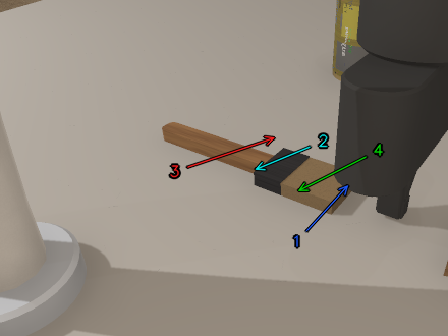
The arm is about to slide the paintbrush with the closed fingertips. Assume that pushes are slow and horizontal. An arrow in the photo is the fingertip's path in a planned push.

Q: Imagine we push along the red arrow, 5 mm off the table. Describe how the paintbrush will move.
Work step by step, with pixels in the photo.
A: The push goes from (187, 167) to (273, 138).
In the photo, it goes mostly right.
The center of mass is at (264, 164).
The push's line passes above the center of mass.
Pushing right, above the center of mass, turns it clockwise.
Answer: It slides, and turns clockwise by about 40° (seen from above).
